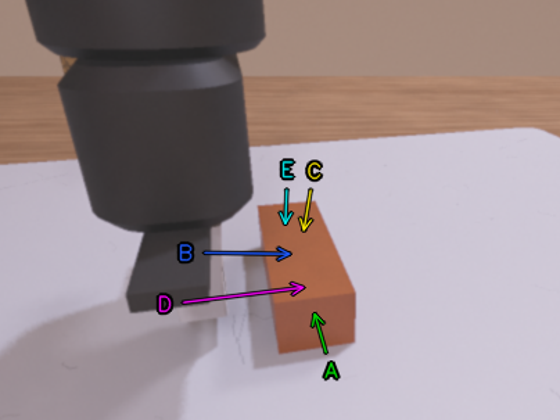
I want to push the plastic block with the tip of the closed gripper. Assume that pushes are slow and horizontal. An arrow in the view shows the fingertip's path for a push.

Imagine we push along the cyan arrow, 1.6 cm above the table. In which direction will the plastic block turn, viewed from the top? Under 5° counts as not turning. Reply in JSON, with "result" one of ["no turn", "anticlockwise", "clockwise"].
{"result": "no turn"}
